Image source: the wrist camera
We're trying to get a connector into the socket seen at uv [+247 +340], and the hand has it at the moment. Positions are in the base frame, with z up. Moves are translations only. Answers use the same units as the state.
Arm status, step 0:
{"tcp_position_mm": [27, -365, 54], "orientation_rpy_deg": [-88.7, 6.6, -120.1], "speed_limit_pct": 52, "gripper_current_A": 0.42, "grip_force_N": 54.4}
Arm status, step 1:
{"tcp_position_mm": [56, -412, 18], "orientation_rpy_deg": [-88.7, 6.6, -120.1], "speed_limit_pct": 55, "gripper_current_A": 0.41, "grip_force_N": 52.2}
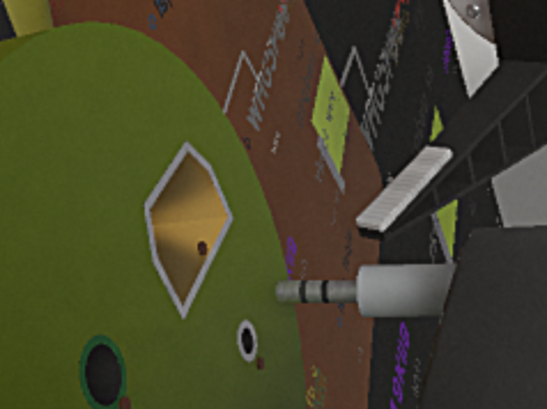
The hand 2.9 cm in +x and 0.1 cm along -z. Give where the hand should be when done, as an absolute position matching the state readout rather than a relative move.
[85, -412, 17]
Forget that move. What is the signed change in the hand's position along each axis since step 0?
[29, -47, -36]
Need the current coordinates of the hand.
[56, -412, 18]
